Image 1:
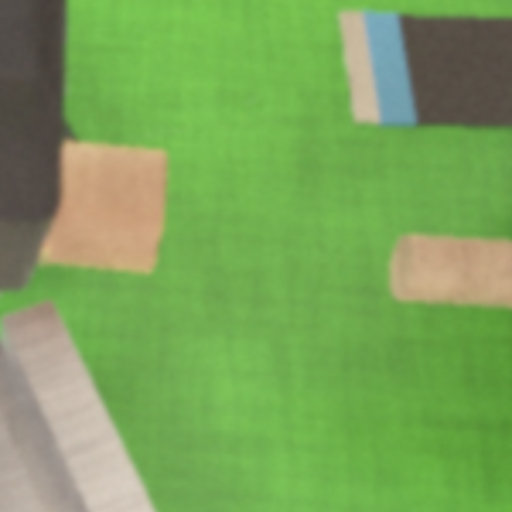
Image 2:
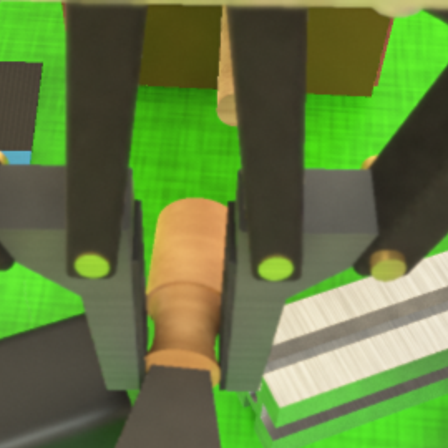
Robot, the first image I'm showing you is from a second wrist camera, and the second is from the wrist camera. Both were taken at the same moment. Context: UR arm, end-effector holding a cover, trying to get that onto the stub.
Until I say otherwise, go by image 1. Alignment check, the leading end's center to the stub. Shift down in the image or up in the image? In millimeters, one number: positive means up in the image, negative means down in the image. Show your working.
Leading end at [158, 212], stub at [401, 267]
Gap along the axis ≈ 30.2 mm
Pushed straight on, it lands at [397, 226]
Its miss has a component of 40.1 px up in the image
Scale that way ≈ 8.03 px/mm
Offset = 40.1 / 8.03 = 5.0 mm
Answer: -5.0

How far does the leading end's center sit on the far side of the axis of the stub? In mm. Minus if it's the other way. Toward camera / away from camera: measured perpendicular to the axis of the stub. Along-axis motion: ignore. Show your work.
Image 1: leading end at [158, 212], stub at [401, 267]
Image 2: leading end at [199, 227], stub at [237, 110]
Let g be the gap along the axis, d the offset away from image 1's camera, and s the offset downward in image 1
s ≈ -5.0 mm
In image 1 it looks 29.6 mm out along the axis: 0.95 g + 0.32 d + 0.01 s = 29.6
In image 2 it looks -5.9 mm across the axis (right is positive): -0.58 d + 0.82 s = -5.9
Solving: g = 30.2 mm, d = 3.1 mm
Answer: 3.1
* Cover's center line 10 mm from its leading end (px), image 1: [80, 204]
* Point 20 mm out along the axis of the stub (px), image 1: [240, 257]
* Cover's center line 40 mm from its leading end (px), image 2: [174, 418]
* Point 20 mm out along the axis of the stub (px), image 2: [233, 186]
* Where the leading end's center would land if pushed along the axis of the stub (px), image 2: [206, 108]
